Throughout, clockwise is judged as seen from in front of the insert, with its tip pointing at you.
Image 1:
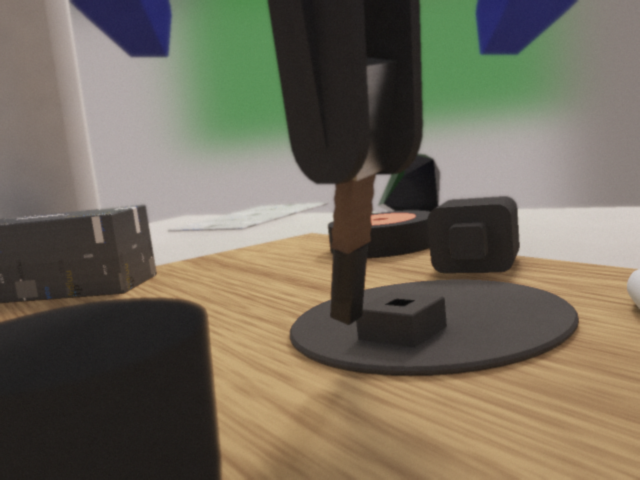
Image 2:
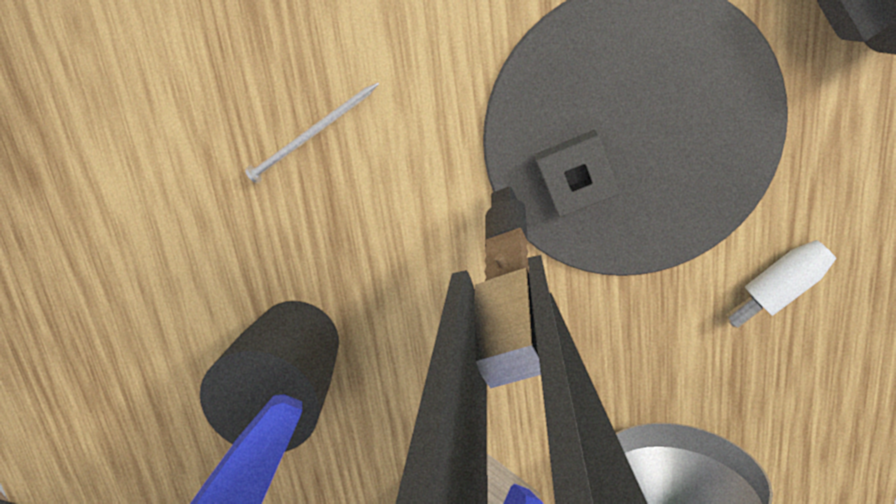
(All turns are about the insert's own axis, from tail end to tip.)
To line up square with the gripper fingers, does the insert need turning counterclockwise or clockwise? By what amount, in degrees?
Counterclockwise, 11 deg

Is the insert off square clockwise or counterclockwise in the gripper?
Clockwise

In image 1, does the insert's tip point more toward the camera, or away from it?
Away
